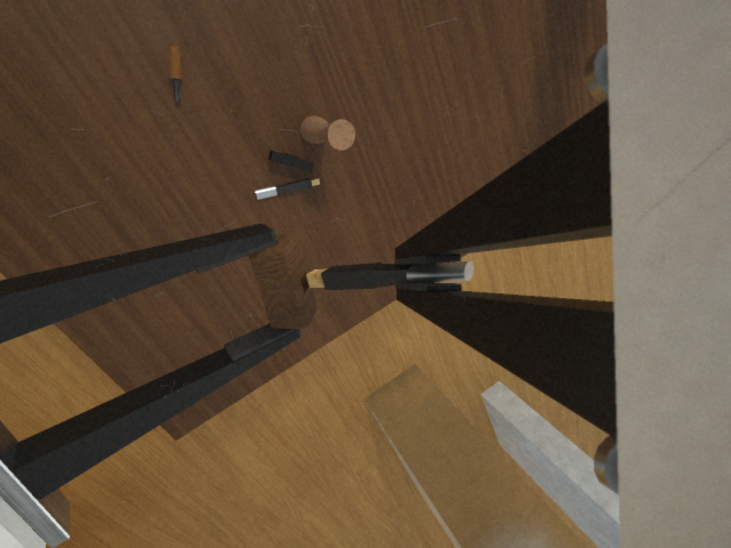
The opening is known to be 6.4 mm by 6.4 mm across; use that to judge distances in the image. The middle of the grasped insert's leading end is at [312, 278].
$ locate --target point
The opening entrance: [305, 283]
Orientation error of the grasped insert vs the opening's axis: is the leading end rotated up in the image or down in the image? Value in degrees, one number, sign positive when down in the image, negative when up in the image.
+1
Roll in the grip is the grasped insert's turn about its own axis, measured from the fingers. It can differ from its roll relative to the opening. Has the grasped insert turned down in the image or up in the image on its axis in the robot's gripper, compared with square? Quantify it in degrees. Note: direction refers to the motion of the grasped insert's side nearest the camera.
Hard to tell from this view: probably between 12° up and 25° down. I'd look again from closer, or from another side.
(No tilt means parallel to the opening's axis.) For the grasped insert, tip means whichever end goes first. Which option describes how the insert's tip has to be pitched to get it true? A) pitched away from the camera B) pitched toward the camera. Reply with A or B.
B
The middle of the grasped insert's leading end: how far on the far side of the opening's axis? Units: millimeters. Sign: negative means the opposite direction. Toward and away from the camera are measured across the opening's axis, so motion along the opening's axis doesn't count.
-1
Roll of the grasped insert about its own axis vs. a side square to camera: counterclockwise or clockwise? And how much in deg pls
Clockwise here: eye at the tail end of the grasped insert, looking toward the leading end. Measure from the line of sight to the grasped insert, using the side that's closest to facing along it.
Can't tell exactly from this view: probably between 9° counterclockwise and 46° counterclockwise. A closer look or another angle would help.
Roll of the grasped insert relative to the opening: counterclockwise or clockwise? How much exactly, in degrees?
Hard to tell from this view: probably between 25° clockwise and 12° counterclockwise. I'd look again from closer, or from another side.
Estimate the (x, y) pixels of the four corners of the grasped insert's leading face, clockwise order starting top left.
[305, 274], [314, 269], [318, 282], [309, 288]
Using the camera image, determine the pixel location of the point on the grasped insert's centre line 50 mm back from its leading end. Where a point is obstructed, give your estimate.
[428, 272]
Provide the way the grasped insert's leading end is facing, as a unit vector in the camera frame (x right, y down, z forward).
[-0.84, 0.04, 0.54]
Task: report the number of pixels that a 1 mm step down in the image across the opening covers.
2.5
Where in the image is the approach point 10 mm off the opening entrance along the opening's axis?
[329, 282]
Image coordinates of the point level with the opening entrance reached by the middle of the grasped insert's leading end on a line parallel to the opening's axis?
[304, 278]
